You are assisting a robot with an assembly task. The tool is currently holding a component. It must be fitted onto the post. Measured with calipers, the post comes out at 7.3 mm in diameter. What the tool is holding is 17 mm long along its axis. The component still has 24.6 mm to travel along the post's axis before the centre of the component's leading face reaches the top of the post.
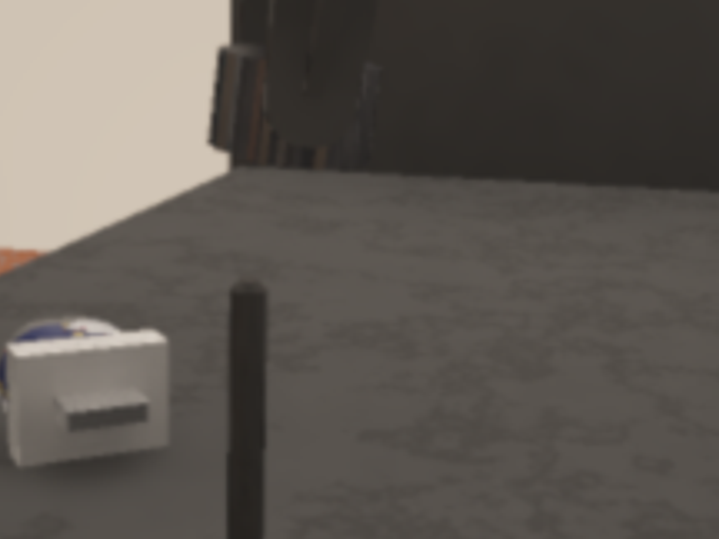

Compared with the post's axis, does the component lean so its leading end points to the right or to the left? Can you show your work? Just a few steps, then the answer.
Leading end at (287, 153)
10 mm back along its center line: (295, 96)
If it were straight, that would be at (289, 95)
The difference has a component of 6.2 px to the right
At about 5.81 px/mm, that's 6.2 / 5.81 = 1.1 mm
Its back end leans asin(1.1 / 10) = 6° that way, so its leading end points to the left
Final answer: left

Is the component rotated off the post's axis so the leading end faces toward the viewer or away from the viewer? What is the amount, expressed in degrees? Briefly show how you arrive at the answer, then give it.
If it were straight, the component would be seen about 83° from end-on
It's seen about 80° from end-on
Its back end leans 83 - 80 = 3° toward the viewer, so its leading end points away from the viewer
Final answer: away, 3°
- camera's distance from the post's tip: 22.5 cm
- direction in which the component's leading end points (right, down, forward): [-0.13, 0.96, 0.26]
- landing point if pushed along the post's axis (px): (284, 290)
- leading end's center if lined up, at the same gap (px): (251, 146)
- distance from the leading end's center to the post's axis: 10.7 mm
